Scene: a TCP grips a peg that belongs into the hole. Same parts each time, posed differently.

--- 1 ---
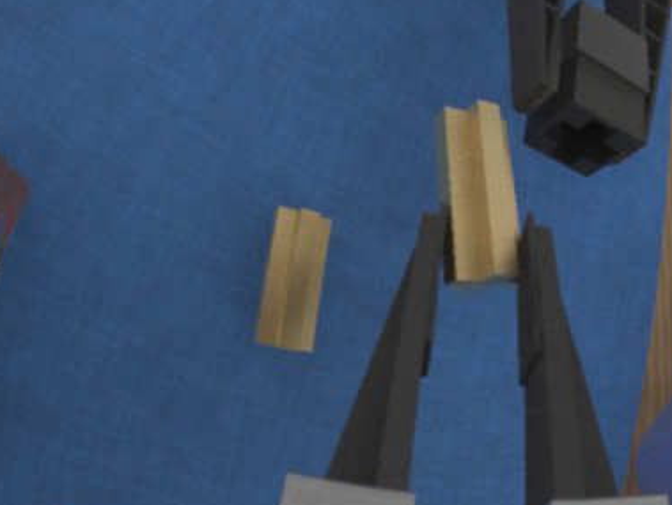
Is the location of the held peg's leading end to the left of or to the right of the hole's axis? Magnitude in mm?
Left, 28 mm

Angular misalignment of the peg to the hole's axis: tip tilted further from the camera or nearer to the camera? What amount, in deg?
Nearer, 10°

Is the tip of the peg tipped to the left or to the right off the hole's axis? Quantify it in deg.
Left, 16°

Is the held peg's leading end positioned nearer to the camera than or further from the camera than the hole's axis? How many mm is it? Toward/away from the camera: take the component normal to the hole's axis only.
Nearer, 7 mm

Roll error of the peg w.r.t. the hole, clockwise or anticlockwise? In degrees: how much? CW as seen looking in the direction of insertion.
Clockwise, 1°
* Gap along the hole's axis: 4 mm

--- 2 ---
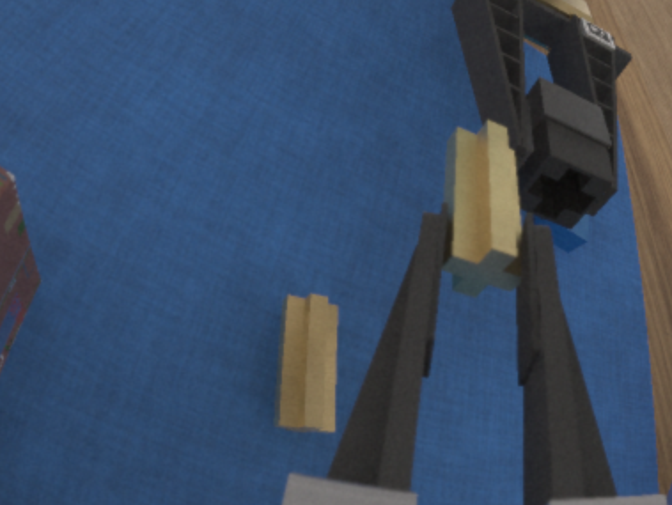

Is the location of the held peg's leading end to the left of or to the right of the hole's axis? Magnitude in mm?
Left, 21 mm

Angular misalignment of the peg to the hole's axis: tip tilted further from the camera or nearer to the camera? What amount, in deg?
Nearer, 3°

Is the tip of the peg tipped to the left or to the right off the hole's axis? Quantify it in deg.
Left, 2°

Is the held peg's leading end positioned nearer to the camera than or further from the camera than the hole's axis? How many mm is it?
Nearer, 22 mm

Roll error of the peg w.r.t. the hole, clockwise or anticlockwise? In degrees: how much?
Clockwise, 1°
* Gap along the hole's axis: 4 mm

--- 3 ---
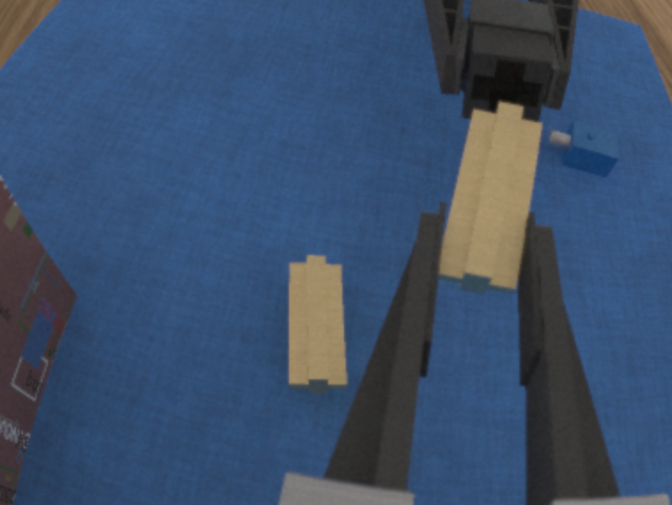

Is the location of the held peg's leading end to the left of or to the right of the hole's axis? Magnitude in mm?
0 mm

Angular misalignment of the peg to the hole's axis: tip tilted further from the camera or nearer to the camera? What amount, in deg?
Nearer, 24°

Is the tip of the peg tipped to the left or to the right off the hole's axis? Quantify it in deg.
Right, 11°

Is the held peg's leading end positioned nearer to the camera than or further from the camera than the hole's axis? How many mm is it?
Nearer, 3 mm

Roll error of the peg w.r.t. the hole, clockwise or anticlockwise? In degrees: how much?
0°
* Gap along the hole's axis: 20 mm

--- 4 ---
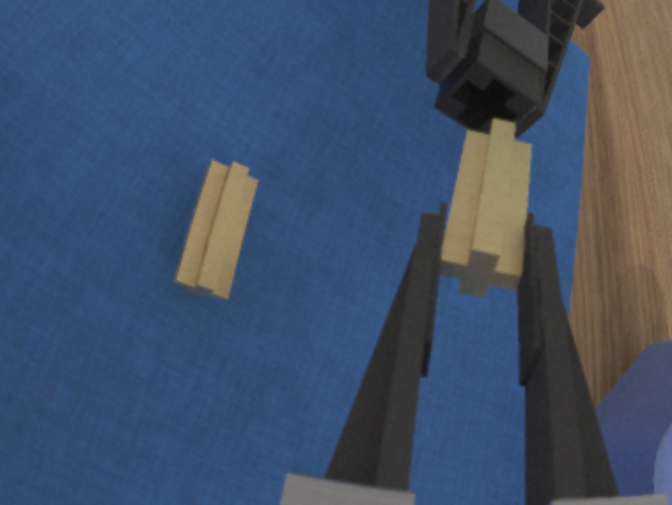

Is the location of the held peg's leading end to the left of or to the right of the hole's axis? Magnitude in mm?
Right, 5 mm

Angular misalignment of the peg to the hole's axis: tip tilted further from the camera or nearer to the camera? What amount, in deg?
0°

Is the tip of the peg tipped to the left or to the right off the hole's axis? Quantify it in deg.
0°

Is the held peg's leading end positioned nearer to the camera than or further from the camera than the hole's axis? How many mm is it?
Nearer, 4 mm

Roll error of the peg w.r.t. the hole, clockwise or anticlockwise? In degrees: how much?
Anticlockwise, 26°
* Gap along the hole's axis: 20 mm

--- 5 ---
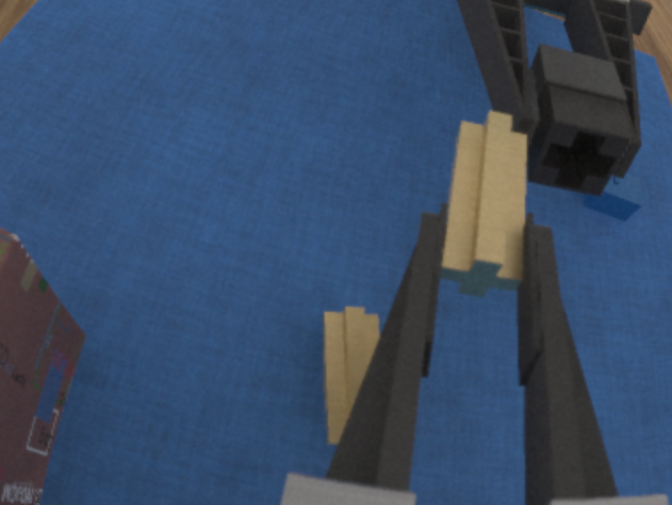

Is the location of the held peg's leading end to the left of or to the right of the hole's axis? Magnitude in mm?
Left, 22 mm

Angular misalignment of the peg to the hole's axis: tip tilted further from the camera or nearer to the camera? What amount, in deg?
Nearer, 10°

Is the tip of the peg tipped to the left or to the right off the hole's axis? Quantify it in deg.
Right, 5°

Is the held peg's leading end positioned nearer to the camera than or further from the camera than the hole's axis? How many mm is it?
Nearer, 13 mm

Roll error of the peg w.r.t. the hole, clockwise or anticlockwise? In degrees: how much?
Anticlockwise, 1°
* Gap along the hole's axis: 2 mm

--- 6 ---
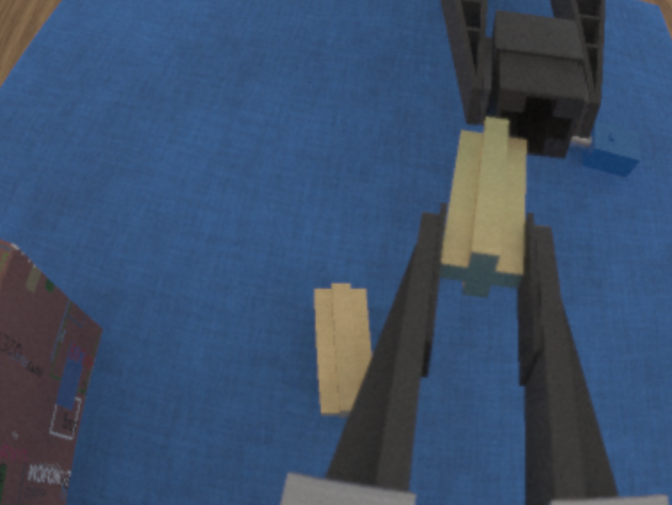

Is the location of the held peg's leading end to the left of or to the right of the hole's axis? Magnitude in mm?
Left, 11 mm

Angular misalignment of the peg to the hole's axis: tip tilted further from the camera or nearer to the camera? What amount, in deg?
0°

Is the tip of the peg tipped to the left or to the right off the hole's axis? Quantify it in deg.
Right, 3°

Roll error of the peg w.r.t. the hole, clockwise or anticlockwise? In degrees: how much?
0°
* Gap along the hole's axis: 7 mm

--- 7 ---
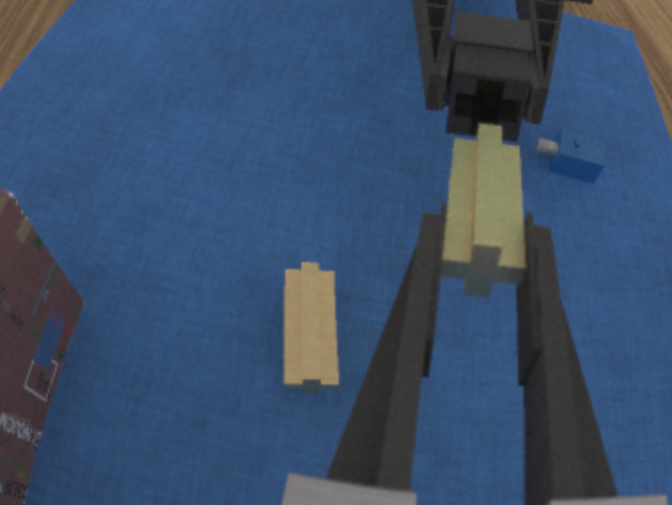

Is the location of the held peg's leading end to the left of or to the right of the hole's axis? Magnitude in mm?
0 mm

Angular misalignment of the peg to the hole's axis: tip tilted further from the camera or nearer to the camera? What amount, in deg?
0°

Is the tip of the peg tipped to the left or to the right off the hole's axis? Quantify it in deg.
0°

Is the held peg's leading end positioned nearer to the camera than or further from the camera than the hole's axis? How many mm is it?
0 mm

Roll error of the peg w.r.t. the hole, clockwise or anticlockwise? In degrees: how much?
0°
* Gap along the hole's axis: 20 mm

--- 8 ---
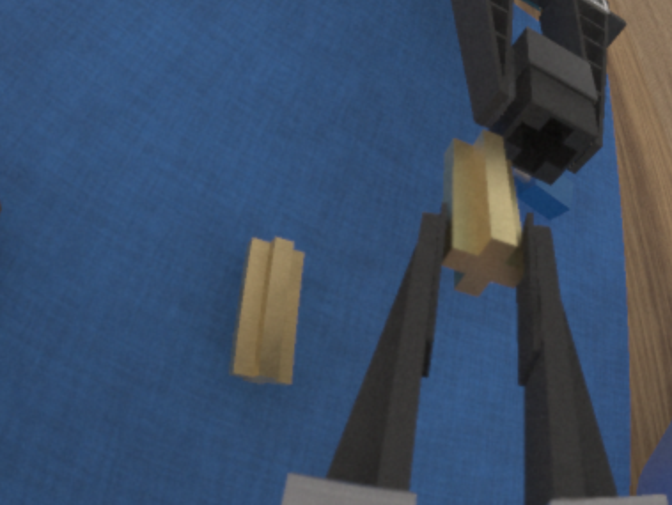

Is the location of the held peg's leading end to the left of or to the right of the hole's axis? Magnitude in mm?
Left, 17 mm

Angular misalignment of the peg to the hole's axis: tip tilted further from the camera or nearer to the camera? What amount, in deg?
Further, 7°

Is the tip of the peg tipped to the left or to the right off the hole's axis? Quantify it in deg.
Left, 5°

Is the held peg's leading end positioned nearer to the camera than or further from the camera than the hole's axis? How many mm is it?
Nearer, 2 mm

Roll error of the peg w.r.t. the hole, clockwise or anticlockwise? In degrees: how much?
Anticlockwise, 4°
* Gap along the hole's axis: 7 mm
